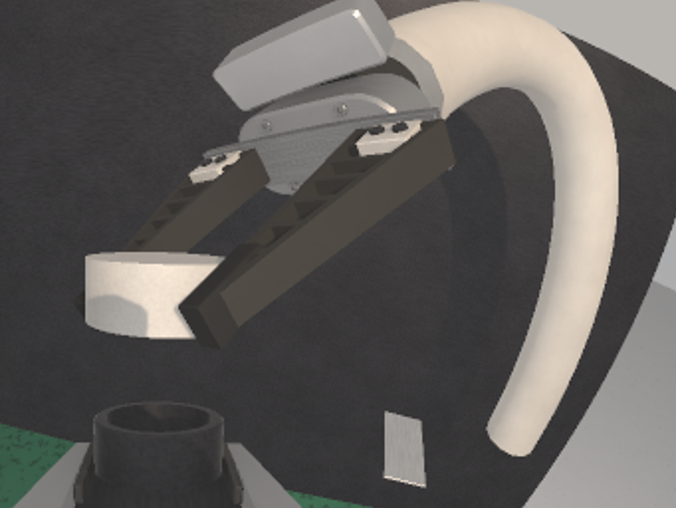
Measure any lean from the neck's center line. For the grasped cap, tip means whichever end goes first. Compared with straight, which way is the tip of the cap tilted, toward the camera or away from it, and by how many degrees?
Away from the camera, 8°
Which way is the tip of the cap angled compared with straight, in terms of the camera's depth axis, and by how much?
Away from the camera, 8°
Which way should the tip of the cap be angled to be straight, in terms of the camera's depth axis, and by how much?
Toward the camera, 8°
